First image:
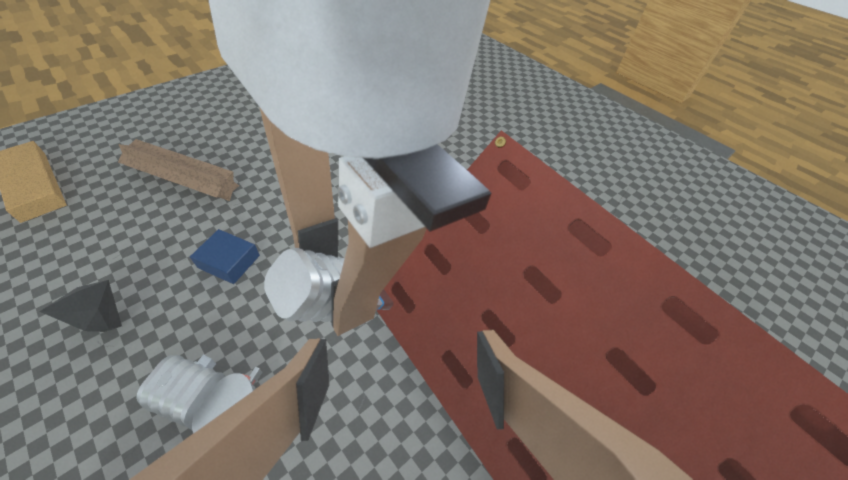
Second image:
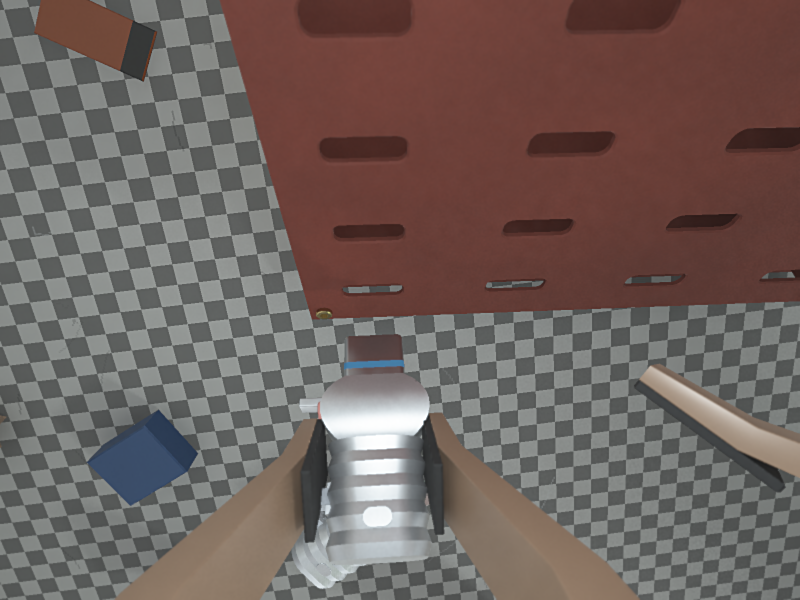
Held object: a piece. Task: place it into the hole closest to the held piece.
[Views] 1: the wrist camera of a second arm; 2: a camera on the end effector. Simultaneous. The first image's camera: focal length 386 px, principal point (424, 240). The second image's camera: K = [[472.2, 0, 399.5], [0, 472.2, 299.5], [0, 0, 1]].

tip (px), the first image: (382, 294)
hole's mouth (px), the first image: (401, 297)
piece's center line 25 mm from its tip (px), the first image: (352, 291)
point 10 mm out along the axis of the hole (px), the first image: (392, 296)
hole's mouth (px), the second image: (372, 291)
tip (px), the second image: (373, 338)
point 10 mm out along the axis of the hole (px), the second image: (373, 315)
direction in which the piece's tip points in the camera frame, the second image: [-0.05, -0.85, 0.53]
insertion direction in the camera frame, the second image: [-0.05, -0.85, 0.53]
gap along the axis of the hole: 19 mm
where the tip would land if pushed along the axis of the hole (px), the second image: (372, 291)
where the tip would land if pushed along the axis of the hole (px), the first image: (401, 297)

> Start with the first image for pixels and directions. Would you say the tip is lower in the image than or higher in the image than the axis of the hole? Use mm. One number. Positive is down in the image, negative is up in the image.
0

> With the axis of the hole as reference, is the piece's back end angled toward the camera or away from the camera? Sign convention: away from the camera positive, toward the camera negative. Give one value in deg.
0

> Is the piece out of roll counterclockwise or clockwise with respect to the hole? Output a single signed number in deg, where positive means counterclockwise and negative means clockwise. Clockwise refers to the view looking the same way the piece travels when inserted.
0

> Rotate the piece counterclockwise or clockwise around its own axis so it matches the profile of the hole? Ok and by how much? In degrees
0°

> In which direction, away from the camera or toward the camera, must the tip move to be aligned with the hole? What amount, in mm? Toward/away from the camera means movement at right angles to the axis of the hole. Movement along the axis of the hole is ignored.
0 mm

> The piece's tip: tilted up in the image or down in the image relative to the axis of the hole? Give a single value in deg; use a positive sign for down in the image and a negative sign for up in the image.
0

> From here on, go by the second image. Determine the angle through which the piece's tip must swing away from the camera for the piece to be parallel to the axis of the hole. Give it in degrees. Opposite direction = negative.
0
